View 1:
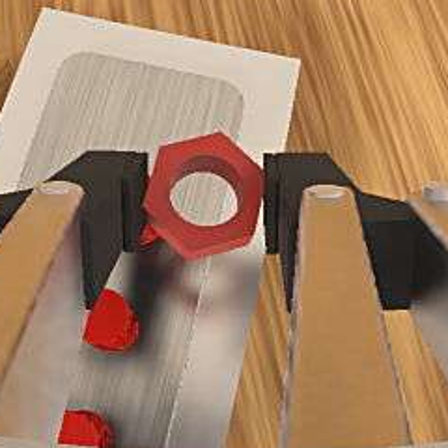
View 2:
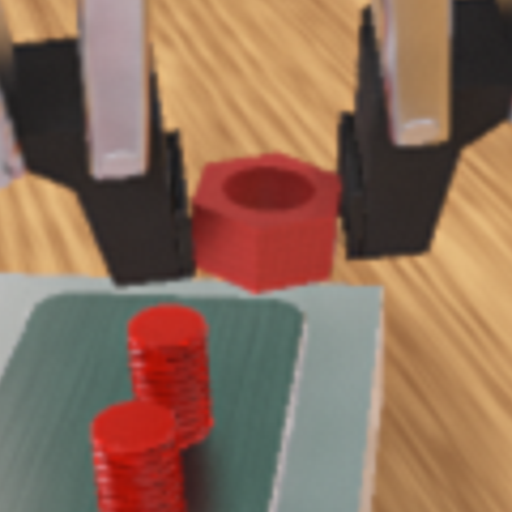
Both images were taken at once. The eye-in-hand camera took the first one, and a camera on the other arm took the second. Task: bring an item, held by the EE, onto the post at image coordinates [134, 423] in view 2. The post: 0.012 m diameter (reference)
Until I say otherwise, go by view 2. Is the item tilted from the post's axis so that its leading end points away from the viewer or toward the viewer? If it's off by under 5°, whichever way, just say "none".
none
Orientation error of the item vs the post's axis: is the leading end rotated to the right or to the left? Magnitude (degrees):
left, 3°
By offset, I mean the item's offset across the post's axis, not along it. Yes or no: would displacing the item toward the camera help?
Yes
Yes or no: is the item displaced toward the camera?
No
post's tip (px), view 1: (99, 315)
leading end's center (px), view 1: (203, 204)
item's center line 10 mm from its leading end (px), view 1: (206, 190)
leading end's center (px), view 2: (266, 254)
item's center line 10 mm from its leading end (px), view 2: (268, 190)
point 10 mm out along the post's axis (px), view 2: (128, 360)
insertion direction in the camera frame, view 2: [0.03, 0.82, 0.57]
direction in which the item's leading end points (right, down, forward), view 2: [-0.03, 0.80, 0.60]
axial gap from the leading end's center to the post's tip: 13.4 mm
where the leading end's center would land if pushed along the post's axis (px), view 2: (268, 336)
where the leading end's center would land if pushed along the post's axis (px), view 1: (203, 223)
